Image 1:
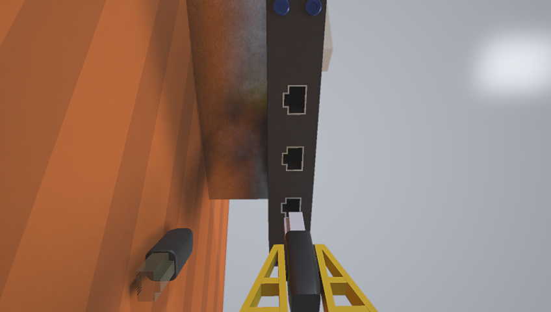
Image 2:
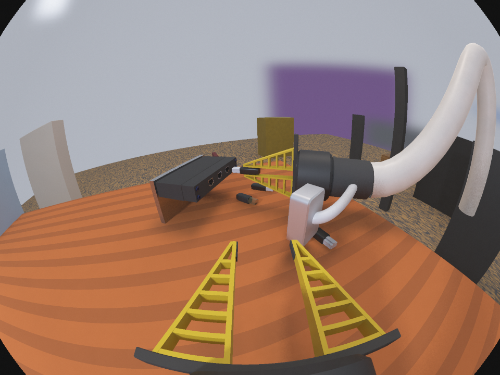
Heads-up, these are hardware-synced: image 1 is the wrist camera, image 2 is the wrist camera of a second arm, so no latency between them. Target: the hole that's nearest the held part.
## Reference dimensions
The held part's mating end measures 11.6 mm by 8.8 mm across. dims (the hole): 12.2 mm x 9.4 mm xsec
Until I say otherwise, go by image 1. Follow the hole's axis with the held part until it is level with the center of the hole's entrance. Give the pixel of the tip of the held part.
(293, 207)
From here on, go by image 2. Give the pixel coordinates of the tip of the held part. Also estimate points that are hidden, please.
(233, 169)
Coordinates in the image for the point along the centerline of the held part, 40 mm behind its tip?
(255, 170)
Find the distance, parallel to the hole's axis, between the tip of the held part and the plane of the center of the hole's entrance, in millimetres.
11.4 mm
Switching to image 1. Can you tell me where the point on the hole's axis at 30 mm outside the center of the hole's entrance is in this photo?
(297, 248)
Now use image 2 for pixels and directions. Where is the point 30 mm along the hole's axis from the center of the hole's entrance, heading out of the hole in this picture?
(243, 169)
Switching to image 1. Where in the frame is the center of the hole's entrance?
(293, 207)
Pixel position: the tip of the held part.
(294, 221)
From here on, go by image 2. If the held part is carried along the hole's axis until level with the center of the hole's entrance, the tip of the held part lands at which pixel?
(227, 169)
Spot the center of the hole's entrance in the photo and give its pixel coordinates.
(227, 169)
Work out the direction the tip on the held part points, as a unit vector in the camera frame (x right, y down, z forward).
[-0.95, -0.09, 0.31]
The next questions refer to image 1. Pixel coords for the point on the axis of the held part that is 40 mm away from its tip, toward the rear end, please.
(303, 288)
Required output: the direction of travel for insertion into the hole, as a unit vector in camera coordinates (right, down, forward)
[-0.02, -0.44, 0.90]
